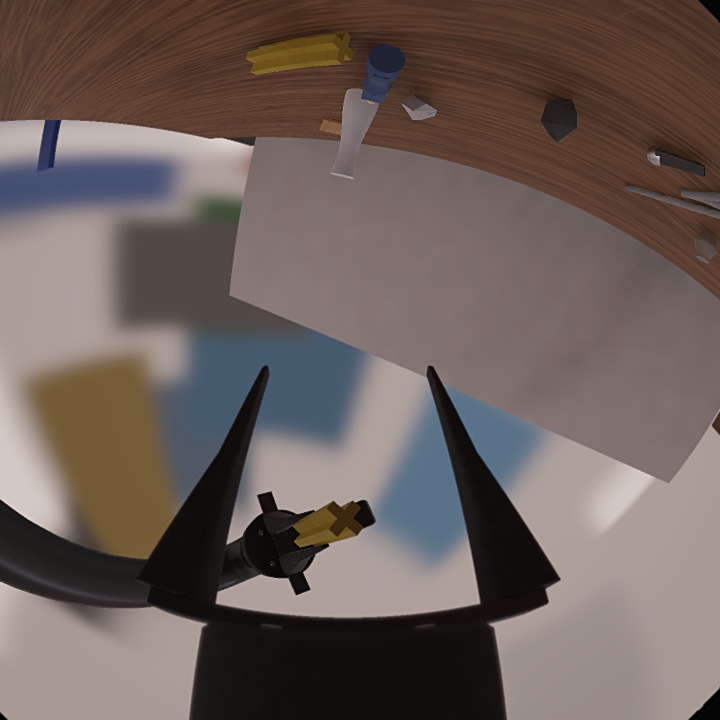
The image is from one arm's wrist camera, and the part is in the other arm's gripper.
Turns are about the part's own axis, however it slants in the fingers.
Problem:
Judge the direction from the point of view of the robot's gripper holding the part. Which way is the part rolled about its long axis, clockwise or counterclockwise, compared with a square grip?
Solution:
Clockwise

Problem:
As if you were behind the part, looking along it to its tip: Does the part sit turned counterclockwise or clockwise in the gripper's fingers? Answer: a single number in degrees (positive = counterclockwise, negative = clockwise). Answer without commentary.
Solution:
-27

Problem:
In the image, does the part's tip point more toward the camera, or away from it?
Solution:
Toward
